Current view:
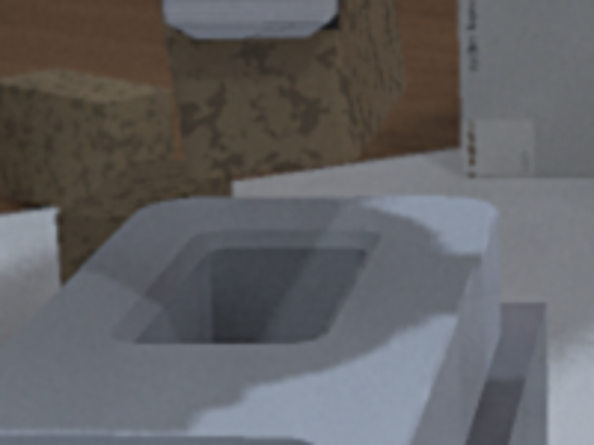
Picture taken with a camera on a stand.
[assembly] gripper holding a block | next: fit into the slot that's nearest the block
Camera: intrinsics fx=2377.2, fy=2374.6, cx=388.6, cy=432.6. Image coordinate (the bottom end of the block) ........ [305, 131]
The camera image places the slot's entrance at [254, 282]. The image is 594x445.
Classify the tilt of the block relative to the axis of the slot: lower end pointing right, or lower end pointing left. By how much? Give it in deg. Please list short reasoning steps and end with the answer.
Lower end at [305, 131]
10 mm back along its center line: [292, 47]
If it were straight, that would be at [301, 47]
The difference has a component of 8.7 px left
At about 8.5 px/mm, that's 8.7 / 8.5 = 1.0 mm
Its back end leans asin(1.0 / 10) = 6° that way, so its lower end points right
=> Right, 6°

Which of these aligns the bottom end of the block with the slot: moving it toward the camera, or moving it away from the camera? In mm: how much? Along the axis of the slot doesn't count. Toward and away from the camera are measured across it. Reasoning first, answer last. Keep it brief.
Lower end at [305, 131], slot at [254, 282]
Gap along the axis ≈ 18.7 mm
Pushed straight in, it lands at [312, 282]
Its miss has a component of 3.5 px toward the camera
Scale that way ≈ 2.14 px/mm
Offset = 3.5 / 2.14 = 1.6 mm
=> Away, 1.6 mm

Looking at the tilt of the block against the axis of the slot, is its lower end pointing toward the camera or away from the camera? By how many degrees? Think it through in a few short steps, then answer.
If it were straight, the block would be seen about 79° from end-on
It's seen about 80° from end-on
Its back end leans 80 - 79 = 1° away from the camera, so its lower end points toward the camera
=> Toward, 1°
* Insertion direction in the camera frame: [0.03, 0.95, 0.32]
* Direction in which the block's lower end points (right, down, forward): [0.14, 0.94, 0.30]
